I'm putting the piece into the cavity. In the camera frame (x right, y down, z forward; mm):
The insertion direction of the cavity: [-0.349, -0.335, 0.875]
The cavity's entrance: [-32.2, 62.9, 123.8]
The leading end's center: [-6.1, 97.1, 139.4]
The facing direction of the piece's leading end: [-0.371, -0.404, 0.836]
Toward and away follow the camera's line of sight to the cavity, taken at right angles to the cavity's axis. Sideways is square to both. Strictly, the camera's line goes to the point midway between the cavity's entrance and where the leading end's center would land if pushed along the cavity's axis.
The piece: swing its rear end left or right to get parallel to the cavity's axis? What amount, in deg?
1° left
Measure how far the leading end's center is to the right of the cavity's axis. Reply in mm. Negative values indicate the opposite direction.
20.5
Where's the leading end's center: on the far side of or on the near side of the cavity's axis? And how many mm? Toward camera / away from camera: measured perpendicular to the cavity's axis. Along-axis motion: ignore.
40.3 mm to the far side
